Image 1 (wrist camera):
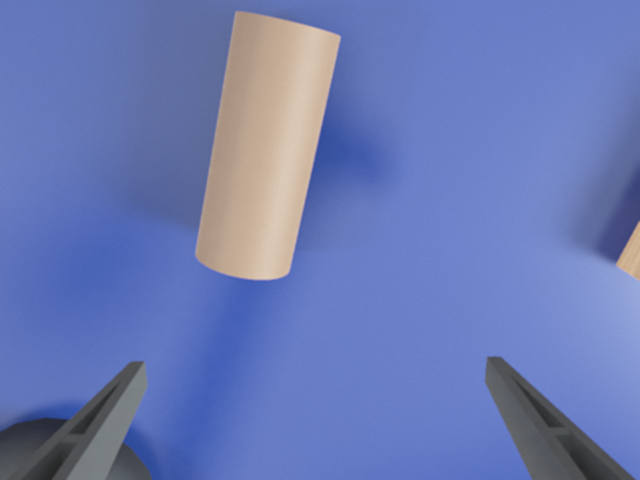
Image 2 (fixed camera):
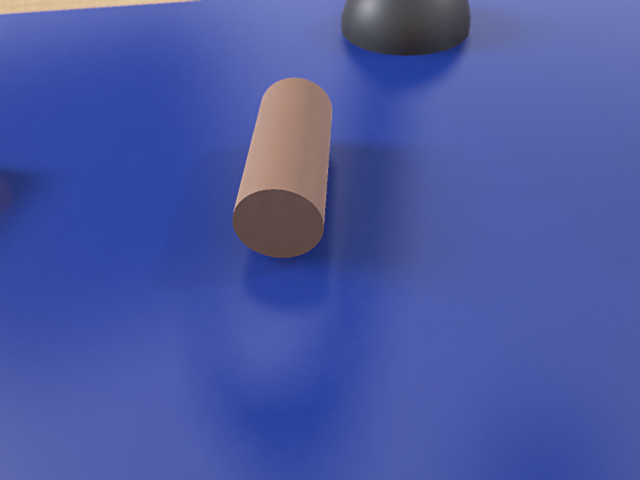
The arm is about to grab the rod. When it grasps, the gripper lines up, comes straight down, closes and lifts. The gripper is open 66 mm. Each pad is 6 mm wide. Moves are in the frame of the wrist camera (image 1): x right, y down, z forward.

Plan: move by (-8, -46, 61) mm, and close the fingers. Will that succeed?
Yes
